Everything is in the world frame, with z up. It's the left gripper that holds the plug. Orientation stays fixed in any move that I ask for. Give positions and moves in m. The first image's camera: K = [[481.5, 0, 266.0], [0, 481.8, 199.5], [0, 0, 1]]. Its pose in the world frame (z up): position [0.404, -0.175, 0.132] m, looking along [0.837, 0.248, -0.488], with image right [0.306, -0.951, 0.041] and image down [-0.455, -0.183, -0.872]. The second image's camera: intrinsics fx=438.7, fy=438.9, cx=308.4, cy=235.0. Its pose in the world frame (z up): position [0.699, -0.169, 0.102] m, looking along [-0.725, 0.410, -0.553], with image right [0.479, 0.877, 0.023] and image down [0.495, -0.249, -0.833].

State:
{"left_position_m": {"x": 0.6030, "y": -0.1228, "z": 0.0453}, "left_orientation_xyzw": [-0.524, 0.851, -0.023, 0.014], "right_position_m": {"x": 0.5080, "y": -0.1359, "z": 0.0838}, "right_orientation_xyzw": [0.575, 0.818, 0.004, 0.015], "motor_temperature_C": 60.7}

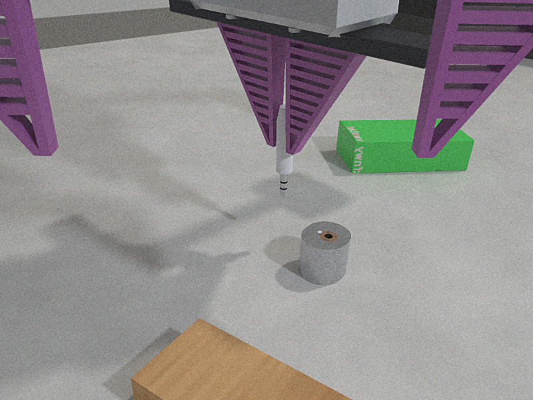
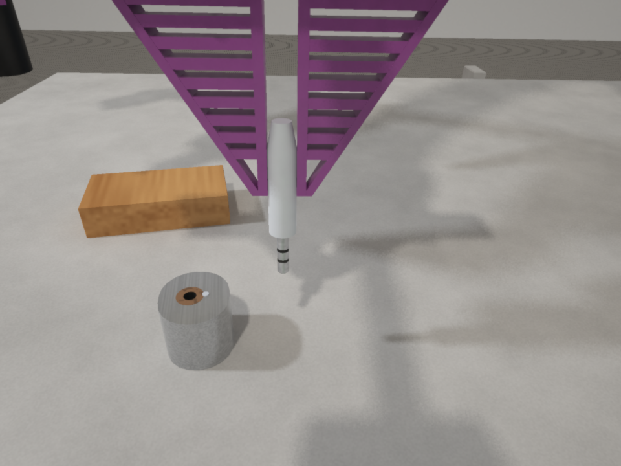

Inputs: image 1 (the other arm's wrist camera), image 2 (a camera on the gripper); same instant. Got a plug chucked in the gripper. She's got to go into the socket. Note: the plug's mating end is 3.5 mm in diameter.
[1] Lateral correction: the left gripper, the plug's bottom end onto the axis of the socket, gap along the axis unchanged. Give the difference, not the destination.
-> {"x": -0.0129, "y": -0.0261, "z": 0.0000}

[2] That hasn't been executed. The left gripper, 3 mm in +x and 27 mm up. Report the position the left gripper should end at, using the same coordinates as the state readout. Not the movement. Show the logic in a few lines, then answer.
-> Now at {"x": 0.6030, "y": -0.1228, "z": 0.0453}
Move by {"x": 0.0030, "y": 0.0000, "z": 0.0270}
x: 0.6030 + 0.0030 = 0.6060
y: -0.1228 + 0.0000 = -0.1228
z: 0.0453 + 0.0270 = 0.0723
Answer: {"x": 0.6060, "y": -0.1228, "z": 0.0723}
